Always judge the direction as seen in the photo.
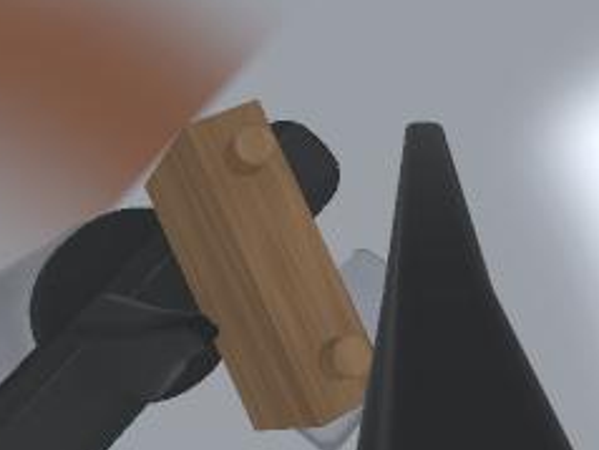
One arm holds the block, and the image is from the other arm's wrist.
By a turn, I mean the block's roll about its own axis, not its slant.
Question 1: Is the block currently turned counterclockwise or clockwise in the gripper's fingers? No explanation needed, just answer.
clockwise
